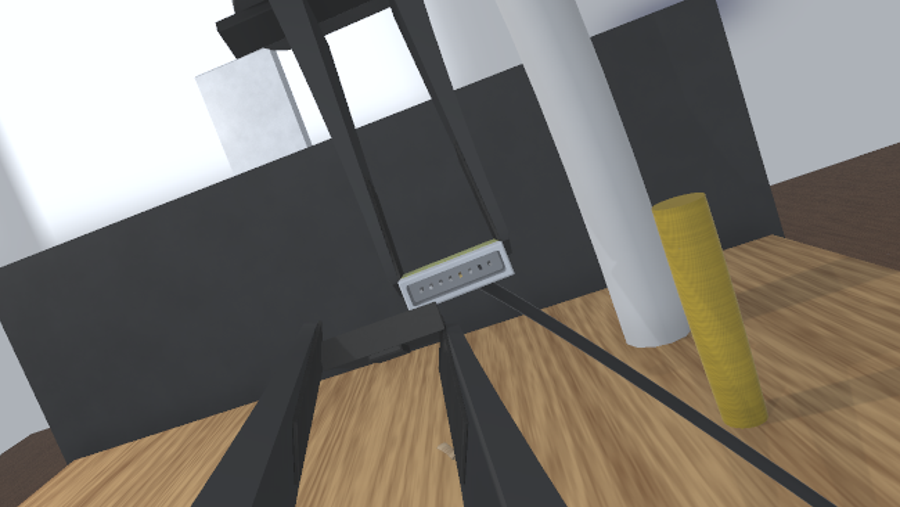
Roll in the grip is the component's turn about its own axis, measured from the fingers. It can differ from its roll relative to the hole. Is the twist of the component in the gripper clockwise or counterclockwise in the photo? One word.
counterclockwise

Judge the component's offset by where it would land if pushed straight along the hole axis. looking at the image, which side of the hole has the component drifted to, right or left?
left

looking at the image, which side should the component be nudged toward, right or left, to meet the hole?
right

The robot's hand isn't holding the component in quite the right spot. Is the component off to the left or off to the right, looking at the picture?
It's off to the left.

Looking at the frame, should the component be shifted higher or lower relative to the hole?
Higher

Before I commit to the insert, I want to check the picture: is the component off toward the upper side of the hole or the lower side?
It's off toward the lower side in the picture.

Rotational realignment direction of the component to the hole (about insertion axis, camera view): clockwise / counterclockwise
counterclockwise

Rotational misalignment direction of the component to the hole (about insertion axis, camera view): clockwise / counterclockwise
clockwise

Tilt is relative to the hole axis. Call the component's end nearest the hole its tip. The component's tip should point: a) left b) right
a

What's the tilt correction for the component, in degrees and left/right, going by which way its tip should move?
6° left

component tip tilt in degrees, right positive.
6

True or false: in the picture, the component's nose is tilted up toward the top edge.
False

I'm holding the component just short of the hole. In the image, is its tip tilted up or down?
Down
